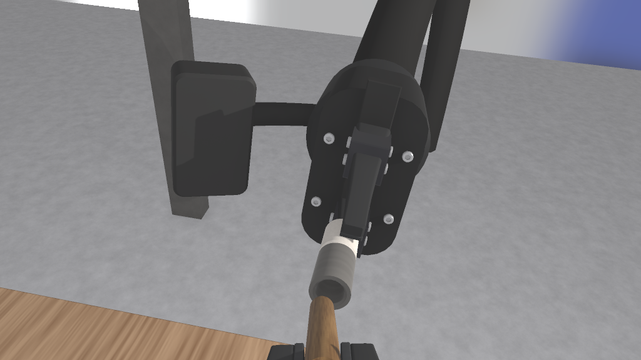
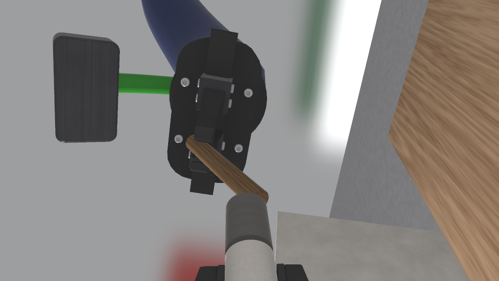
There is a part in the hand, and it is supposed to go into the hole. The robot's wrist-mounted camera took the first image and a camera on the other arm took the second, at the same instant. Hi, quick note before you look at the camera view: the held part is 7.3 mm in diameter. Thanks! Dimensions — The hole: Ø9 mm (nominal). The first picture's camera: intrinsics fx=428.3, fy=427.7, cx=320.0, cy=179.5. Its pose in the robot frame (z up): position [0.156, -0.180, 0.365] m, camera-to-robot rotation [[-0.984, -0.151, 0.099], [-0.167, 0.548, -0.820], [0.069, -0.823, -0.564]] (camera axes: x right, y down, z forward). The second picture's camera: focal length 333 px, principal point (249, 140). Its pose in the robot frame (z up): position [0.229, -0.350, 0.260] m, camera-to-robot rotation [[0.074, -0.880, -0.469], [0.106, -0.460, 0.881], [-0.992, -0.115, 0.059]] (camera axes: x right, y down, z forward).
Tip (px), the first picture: (321, 308)
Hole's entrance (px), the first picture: (329, 293)
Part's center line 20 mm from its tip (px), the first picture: (322, 326)
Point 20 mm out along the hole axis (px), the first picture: (319, 343)
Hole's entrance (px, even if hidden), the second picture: (246, 209)
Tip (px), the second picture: (259, 200)
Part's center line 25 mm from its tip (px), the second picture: (222, 168)
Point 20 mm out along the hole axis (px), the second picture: (244, 173)
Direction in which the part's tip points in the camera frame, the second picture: [0.53, 0.35, -0.77]
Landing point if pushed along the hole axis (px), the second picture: (259, 205)
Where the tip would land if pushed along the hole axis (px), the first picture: (323, 302)

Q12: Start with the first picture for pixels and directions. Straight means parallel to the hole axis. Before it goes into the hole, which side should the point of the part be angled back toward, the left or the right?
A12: It should be angled back toward the right.

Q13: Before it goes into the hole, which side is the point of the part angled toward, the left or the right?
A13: It's angled toward the left.

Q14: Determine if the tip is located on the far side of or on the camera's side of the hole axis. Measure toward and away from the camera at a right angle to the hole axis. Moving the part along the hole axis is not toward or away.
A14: Far side

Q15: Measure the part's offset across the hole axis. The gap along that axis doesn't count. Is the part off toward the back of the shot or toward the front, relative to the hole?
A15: Toward the back

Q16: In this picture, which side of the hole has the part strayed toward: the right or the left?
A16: It has strayed toward the left.

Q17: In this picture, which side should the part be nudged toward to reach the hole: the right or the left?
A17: It should be nudged toward the right.

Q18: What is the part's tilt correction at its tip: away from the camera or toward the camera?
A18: The tip needs 29.3° toward the camera.

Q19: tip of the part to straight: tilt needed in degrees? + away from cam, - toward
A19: -29.3°
